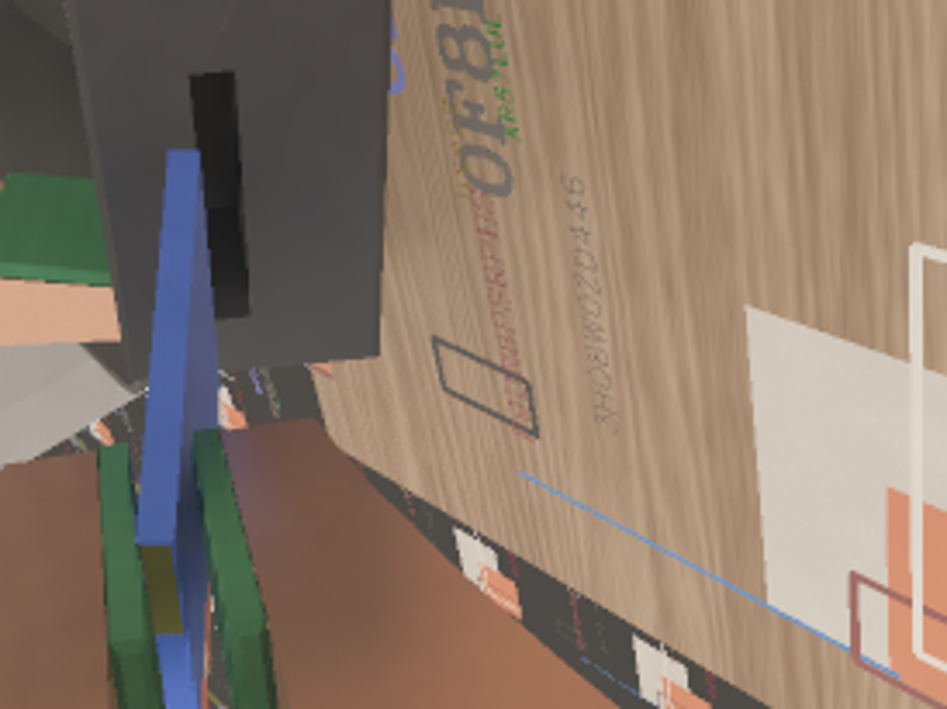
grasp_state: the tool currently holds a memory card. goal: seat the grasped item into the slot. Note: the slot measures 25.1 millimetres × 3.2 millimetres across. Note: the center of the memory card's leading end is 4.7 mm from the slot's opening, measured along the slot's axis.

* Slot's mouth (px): (222, 206)
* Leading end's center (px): (196, 275)
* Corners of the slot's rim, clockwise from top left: (188, 74), (235, 70), (251, 316), (211, 320)
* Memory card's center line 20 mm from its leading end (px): (183, 496)
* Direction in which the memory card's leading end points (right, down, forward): [0.05, -0.75, 0.65]
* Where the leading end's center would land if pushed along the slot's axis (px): (192, 230)
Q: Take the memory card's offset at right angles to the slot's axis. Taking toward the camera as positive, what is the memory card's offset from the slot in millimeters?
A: -2.2 mm
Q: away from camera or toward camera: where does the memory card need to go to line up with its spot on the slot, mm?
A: toward camera, 2.2 mm
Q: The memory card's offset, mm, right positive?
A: -2.4 mm
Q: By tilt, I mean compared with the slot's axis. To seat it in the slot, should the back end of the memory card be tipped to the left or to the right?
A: right
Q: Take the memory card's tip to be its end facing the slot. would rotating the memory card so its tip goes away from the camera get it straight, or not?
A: no
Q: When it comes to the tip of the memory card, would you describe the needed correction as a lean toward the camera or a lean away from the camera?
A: Toward
